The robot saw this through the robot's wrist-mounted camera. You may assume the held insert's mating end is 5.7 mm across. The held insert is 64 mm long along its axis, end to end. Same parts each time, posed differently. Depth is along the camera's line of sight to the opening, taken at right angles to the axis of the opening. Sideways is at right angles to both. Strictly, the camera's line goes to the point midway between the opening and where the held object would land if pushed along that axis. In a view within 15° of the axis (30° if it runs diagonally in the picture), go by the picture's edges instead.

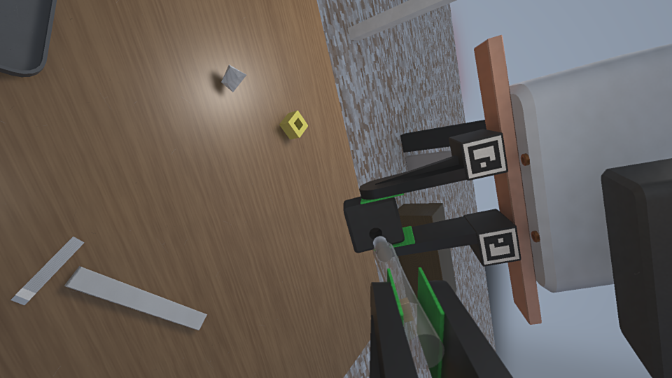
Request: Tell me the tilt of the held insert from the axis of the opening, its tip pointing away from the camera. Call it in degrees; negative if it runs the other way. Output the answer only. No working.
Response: +1
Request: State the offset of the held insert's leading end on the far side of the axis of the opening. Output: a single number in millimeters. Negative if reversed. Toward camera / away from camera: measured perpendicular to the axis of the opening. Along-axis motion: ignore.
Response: -2.3
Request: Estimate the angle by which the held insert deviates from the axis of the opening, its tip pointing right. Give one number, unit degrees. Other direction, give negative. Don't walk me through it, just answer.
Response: -2

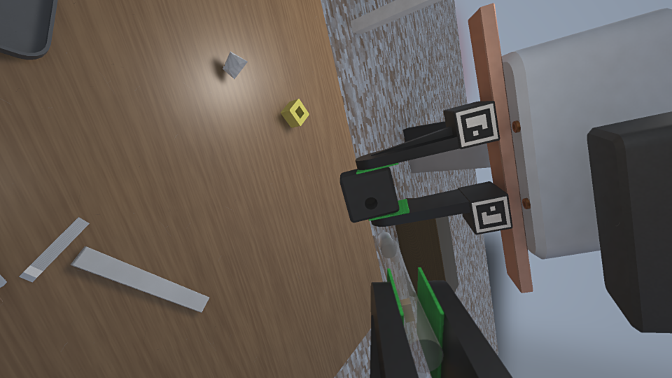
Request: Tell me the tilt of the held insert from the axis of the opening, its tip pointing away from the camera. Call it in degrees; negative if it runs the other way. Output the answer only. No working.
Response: 0
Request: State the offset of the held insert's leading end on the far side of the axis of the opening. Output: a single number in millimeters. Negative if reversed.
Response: +9.1
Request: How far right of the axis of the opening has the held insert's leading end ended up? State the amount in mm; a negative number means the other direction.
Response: +1.0
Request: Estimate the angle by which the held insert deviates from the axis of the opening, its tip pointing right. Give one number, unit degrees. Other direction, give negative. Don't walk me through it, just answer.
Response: 0

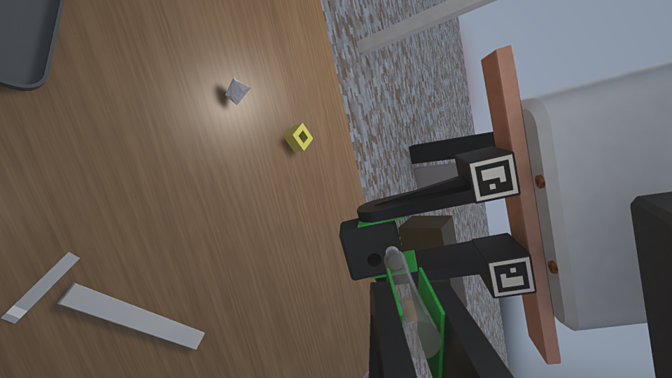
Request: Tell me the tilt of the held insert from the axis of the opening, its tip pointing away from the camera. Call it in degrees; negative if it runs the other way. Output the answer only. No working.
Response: +6
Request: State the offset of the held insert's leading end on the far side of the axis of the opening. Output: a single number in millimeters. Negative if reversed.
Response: -2.4
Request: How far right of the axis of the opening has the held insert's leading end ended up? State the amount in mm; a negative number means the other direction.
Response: +8.2
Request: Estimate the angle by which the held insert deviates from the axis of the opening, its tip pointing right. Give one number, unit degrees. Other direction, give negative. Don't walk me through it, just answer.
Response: +1

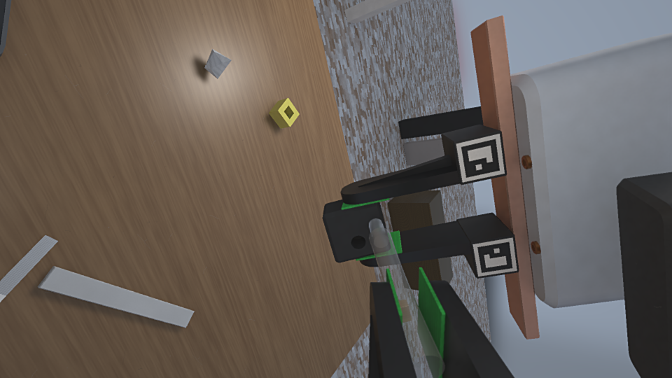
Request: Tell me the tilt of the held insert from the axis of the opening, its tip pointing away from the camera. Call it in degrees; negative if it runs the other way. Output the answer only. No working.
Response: -7
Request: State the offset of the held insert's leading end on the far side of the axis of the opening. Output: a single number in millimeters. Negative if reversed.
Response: -7.4
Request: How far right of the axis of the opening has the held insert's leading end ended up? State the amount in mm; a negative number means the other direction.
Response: +8.5
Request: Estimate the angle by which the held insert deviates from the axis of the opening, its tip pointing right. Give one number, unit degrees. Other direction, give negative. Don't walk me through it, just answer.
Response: -2

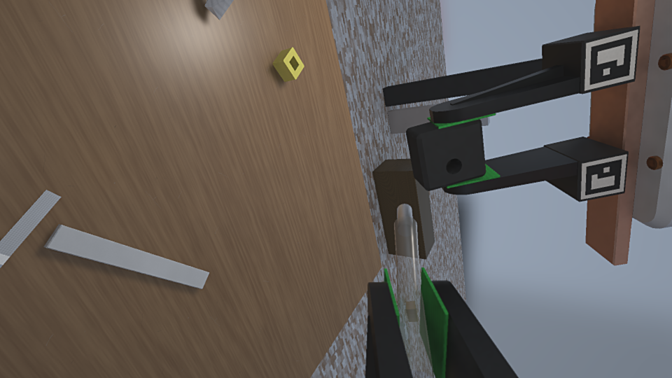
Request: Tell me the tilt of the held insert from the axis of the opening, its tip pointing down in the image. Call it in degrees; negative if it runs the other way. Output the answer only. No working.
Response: -12
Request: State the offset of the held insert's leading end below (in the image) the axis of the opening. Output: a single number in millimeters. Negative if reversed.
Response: +17.1
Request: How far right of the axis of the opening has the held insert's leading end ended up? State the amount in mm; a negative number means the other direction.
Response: -18.4
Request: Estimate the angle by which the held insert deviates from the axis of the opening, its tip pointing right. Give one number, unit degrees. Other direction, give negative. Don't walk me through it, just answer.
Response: +12

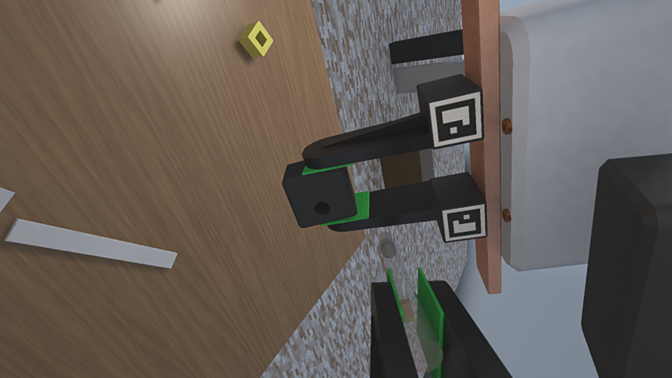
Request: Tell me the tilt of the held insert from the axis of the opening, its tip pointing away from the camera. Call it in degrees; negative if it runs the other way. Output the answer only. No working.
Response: +15
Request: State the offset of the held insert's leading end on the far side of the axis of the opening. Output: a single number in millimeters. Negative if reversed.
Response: +17.5
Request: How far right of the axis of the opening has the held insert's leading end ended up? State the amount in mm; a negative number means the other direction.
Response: +23.4
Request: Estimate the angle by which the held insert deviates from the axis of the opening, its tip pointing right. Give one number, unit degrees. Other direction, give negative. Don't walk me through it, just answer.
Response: +1

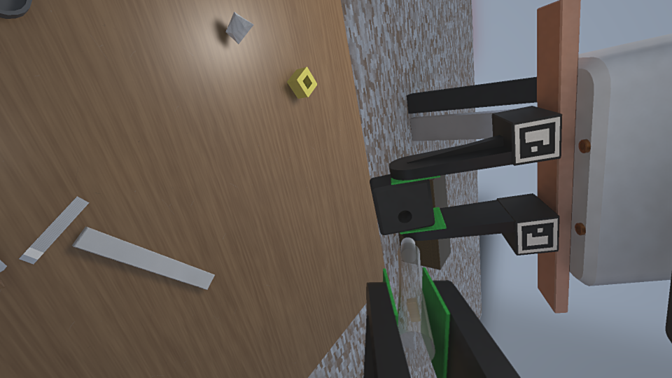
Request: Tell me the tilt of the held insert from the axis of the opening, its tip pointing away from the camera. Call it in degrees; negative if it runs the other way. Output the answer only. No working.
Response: +13
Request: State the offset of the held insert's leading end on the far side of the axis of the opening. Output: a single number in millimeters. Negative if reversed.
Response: +6.7
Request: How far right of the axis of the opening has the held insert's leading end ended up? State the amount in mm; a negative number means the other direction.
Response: -3.1
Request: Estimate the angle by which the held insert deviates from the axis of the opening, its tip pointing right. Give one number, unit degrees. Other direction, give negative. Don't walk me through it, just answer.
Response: +6

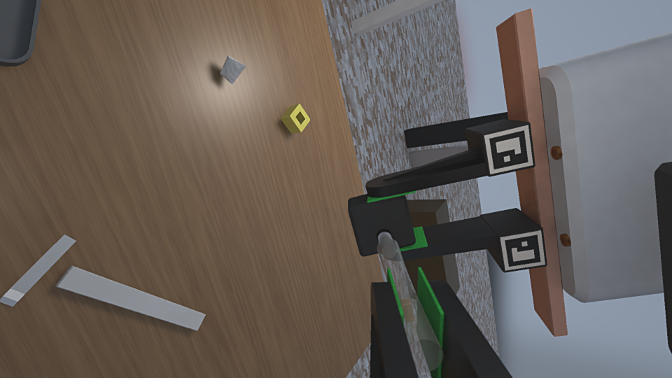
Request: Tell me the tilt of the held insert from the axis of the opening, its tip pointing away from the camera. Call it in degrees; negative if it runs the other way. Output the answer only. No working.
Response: 0
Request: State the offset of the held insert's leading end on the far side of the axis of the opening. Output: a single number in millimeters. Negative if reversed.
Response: 0.0
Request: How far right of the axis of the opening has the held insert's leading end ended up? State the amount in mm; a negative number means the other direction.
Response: 0.0
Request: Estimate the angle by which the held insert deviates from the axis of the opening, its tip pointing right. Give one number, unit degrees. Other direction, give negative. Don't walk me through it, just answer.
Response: 0
